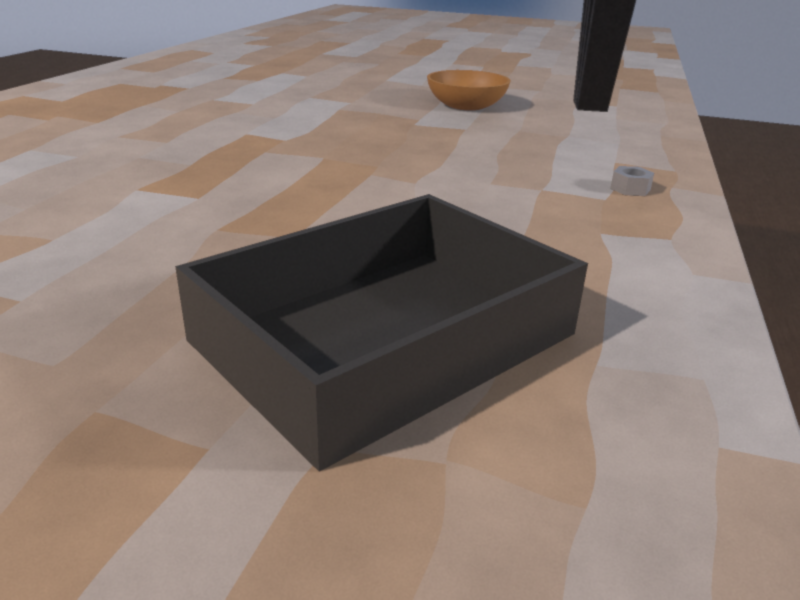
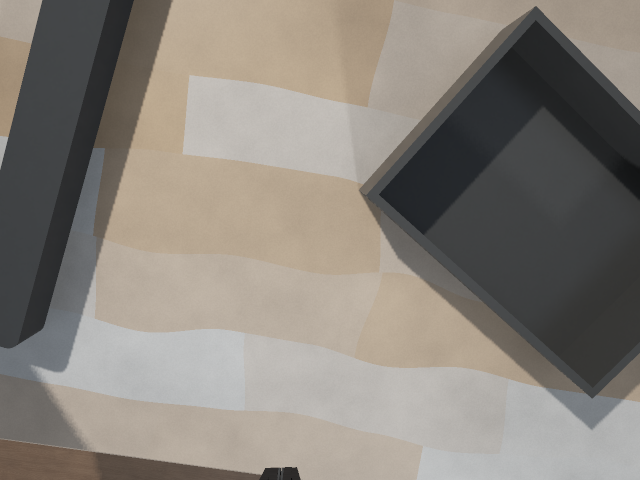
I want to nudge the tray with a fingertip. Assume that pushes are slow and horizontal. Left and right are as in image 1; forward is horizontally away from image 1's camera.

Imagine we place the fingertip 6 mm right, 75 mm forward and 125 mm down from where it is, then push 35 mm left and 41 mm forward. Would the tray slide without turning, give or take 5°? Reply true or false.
true
